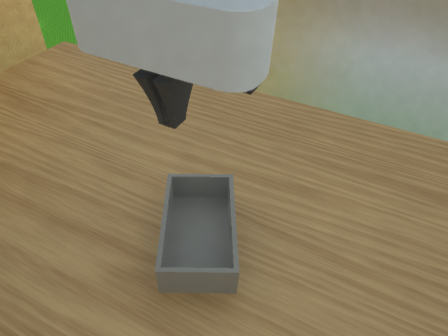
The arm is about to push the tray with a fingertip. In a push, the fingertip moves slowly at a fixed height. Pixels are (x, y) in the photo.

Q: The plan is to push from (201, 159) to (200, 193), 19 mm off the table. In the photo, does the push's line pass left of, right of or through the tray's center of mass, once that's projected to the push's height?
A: Through it

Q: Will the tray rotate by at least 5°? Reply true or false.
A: false
